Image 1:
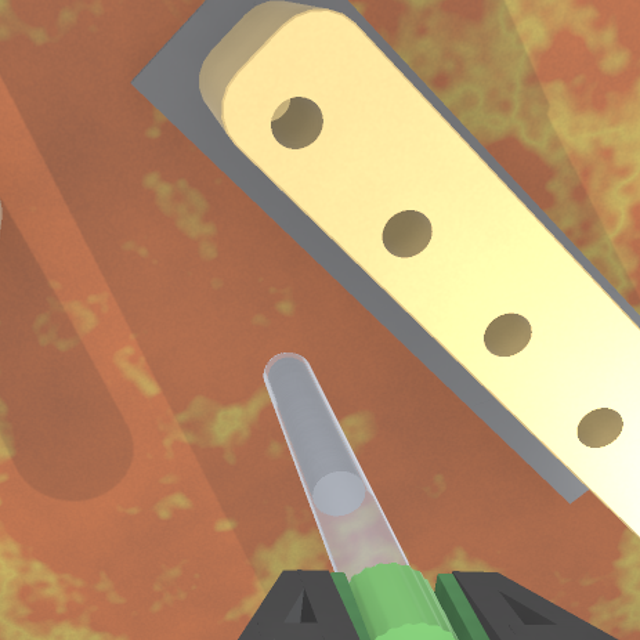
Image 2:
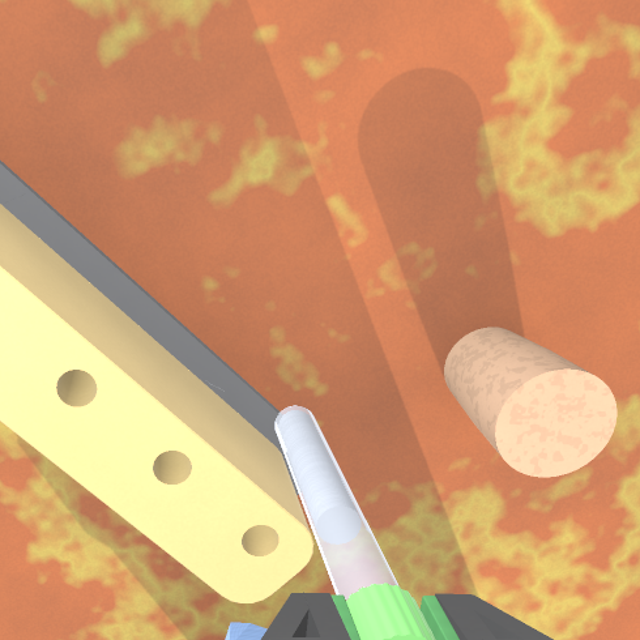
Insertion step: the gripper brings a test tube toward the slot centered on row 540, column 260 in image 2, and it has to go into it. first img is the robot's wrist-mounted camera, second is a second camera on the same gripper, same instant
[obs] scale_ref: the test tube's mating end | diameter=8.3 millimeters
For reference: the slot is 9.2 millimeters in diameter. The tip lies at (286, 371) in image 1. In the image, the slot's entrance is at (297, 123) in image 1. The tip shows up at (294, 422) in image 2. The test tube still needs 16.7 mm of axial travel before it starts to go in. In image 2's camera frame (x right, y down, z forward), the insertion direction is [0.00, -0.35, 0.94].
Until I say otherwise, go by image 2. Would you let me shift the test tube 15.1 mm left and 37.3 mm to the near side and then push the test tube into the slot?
Not yet. That move goes the wrong way. Move the test tube 15.1 mm left and 37.3 mm to the far side. Then slide it straight in.
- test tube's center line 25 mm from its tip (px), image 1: (318, 447)
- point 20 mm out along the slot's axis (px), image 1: (323, 145)
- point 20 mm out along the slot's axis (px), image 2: (273, 594)
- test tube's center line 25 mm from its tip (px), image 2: (321, 486)
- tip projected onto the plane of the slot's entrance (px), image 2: (279, 389)
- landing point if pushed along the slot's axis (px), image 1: (269, 333)
